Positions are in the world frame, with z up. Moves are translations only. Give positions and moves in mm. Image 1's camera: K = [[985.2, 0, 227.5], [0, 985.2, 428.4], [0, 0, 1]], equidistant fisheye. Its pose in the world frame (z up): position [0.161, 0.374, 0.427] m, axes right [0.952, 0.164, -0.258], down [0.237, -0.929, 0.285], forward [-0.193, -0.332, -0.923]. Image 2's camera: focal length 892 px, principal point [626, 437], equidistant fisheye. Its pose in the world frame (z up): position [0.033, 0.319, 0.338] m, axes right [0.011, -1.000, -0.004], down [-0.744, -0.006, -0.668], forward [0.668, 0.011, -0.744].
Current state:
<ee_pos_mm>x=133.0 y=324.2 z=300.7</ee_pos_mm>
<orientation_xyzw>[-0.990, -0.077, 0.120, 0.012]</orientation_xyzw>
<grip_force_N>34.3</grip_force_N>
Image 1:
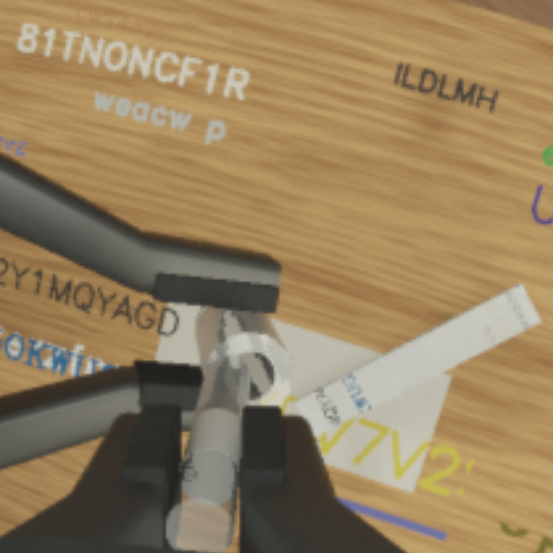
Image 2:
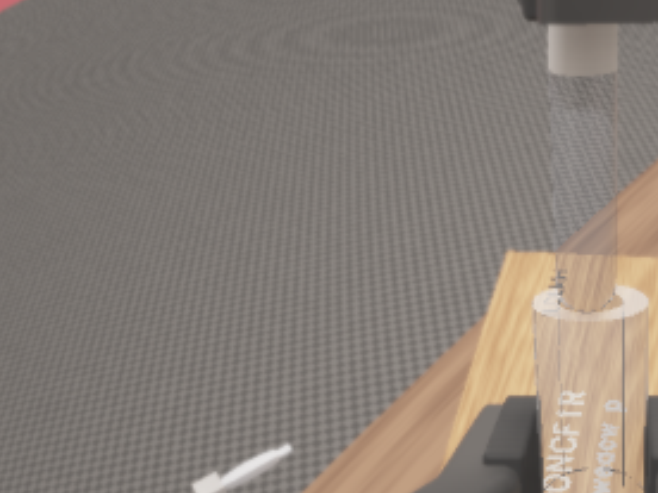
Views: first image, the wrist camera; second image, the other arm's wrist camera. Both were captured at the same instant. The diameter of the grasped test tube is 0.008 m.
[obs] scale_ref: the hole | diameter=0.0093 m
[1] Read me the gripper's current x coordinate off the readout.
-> 133.0 mm
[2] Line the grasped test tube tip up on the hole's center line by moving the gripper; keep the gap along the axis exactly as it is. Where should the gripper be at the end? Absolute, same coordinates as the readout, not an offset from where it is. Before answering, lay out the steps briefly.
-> Now at x=133.0 y=324.2 z=300.7
Move by x=3.6 y=-0.3 z=-1.3
x: 133.0 + 3.6 = 136.6
y: 324.2 - 0.3 = 323.9
z: 300.7 - 1.3 = 299.4
Final answer: x=136.6 y=323.9 z=299.4
